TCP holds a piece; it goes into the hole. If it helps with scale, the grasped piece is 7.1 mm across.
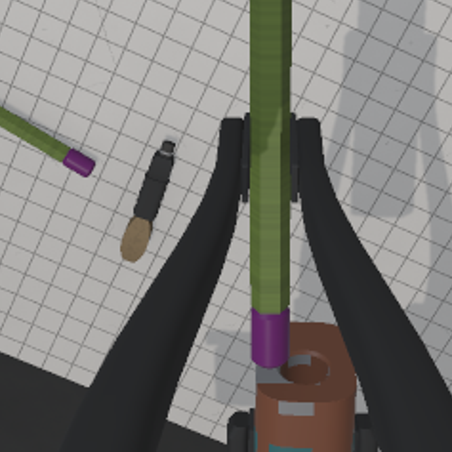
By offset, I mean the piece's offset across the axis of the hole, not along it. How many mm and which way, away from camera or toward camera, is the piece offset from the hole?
4 mm toward the camera.
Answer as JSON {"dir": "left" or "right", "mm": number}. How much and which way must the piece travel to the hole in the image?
{"dir": "right", "mm": 6}
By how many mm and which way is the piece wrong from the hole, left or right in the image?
6 mm left
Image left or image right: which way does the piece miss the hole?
Image left
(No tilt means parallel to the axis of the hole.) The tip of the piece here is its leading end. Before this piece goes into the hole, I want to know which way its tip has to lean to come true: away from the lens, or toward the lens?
Away from the lens
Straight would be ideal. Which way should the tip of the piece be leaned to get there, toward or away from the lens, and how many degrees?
Away from the lens, 4°
